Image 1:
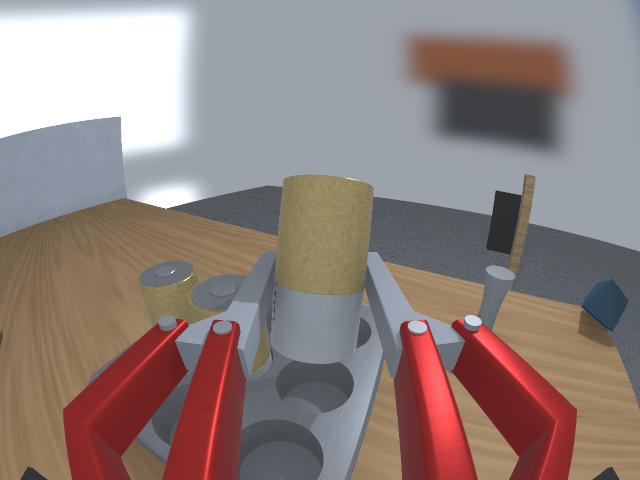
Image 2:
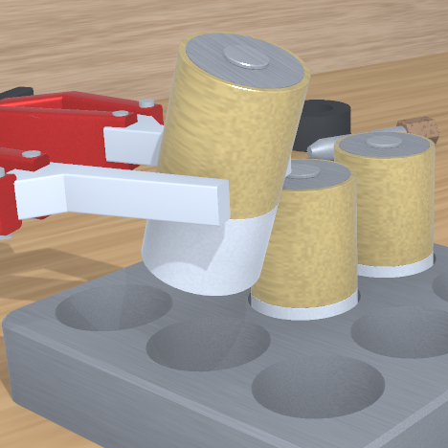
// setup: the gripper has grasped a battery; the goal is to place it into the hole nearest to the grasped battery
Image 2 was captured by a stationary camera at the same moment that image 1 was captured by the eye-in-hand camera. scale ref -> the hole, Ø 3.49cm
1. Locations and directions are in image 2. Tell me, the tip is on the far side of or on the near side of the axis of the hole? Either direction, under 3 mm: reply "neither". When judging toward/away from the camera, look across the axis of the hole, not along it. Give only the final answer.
neither
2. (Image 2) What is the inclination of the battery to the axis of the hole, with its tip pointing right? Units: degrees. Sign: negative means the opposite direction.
-13
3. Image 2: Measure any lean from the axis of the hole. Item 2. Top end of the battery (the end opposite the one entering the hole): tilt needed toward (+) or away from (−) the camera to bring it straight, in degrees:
-13°
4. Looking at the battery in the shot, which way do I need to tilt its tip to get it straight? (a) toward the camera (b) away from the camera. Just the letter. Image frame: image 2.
a
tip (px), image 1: (313, 344)
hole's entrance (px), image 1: (314, 382)
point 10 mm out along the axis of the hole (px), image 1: (314, 367)
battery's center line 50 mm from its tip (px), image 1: (325, 214)
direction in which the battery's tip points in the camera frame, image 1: [-0.09, 0.99, 0.04]
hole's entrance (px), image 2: (208, 342)
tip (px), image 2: (201, 260)
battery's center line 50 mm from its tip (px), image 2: (237, 99)
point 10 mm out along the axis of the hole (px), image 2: (206, 310)
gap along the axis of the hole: 24.8 mm
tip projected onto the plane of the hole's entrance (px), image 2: (206, 341)
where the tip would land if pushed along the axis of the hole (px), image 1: (314, 383)
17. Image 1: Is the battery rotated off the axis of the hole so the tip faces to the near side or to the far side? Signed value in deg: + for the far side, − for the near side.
-18
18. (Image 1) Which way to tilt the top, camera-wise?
Toward the camera.
